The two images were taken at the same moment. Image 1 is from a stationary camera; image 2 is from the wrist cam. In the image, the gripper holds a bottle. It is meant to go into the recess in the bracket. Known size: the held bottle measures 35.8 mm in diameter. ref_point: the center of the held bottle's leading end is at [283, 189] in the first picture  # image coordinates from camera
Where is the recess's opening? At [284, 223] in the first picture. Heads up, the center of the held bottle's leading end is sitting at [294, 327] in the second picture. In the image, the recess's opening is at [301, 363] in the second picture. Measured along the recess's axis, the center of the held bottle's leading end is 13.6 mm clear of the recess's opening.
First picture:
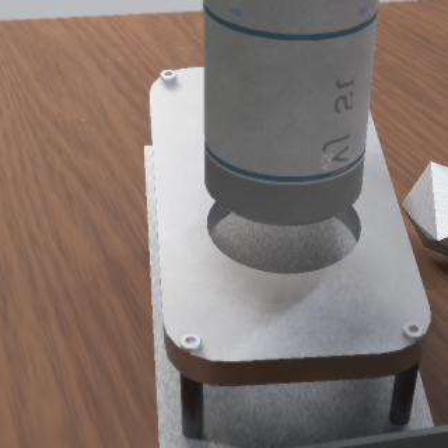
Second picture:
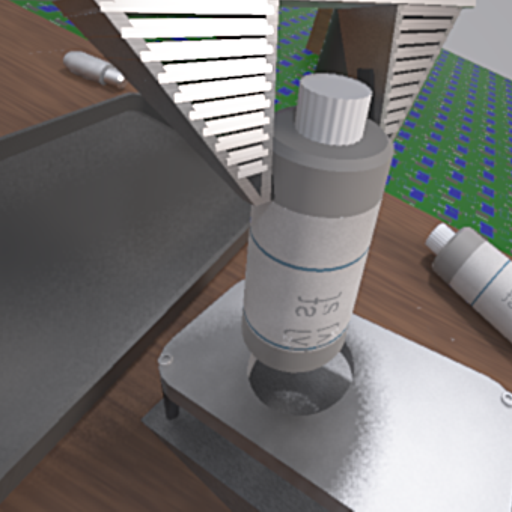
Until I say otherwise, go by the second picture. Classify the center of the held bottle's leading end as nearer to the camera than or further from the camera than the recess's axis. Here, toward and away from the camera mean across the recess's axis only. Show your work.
The second picture: leading end at [294, 327], recess at [301, 363]
The first picture: leading end at [283, 189], recess at [284, 223]
Let g be the gap along the axis, d the offset away from the second picture's camera, and s the offset to the right in the second picture
s ≈ -3.2 mm
In the second picture it looks 11.2 mm out along the axis: 0.62 g + 0.78 d + 0.01 s = 11.2
In the first picture it looks 7.8 mm out along the axis: 0.79 g - 0.4 d + 0.47 s = 7.8
Solving: g = 13.6 mm, d = 3.6 mm
So: Further
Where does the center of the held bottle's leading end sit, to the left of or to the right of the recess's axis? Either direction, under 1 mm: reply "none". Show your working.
Leading end at [294, 327], recess at [301, 363]
Gap along the axis ≈ 13.6 mm
Pushed straight in, it lands at [293, 355]
Its miss has a component of 9.0 px to the left
Scale that way ≈ 2.83 px/mm
Offset = 9.0 / 2.83 = 3.2 mm
So: Left
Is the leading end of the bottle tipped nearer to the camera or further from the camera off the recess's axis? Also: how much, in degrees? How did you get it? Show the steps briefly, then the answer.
If it were straight, the bottle would be seen about 43° from end-on
It's seen about 39° from end-on
Its back end leans 43 - 39 = 4° nearer to the camera, so its leading end points further from the camera
So: Further, 4°
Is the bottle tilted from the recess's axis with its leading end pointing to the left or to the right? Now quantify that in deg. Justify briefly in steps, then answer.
Leading end at [294, 327]
50 mm back along its center line: [314, 210]
If it were straight, that would be at [299, 202]
The difference has a component of 15.3 px to the right
At about 3.42 px/mm, that's 15.3 / 3.42 = 4.5 mm
Its back end leans asin(4.5 / 50) = 5° that way, so its leading end points to the left
So: Left, 5°
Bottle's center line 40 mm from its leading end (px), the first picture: [289, 21]
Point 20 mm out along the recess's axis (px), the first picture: [287, 154]
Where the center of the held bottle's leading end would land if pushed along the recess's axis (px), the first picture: [281, 235]
